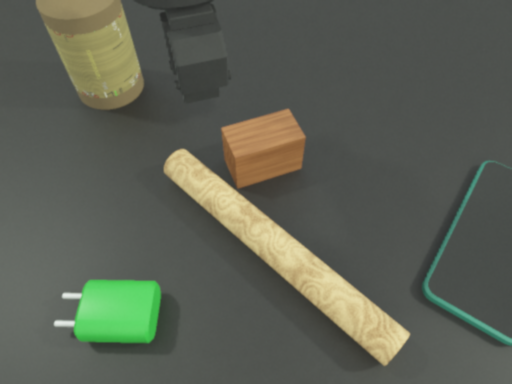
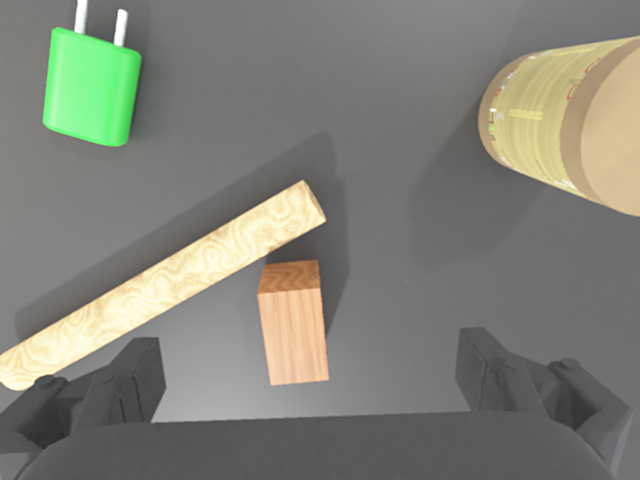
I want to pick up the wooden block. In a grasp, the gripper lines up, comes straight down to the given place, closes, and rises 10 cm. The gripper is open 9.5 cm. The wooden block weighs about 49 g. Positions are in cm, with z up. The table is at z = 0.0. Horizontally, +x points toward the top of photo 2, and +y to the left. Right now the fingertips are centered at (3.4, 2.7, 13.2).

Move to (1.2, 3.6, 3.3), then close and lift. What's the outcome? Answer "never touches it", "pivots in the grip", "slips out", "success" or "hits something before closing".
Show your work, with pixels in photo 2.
Open fingertips: (206, 290) and (378, 285)
Their height above the table: 3.3 cm
Way in: clear.
The fingers overlap it by 0.7 cm from their tips.
Width at the pads: 3.3 cm
Once gripped, the pads press on it head-on.
Weight: about 49 g
Center of mass: (295, 320), 2.6 cm horizontally from the middle of where it's gripped
The pads can hold that.
Answer: success
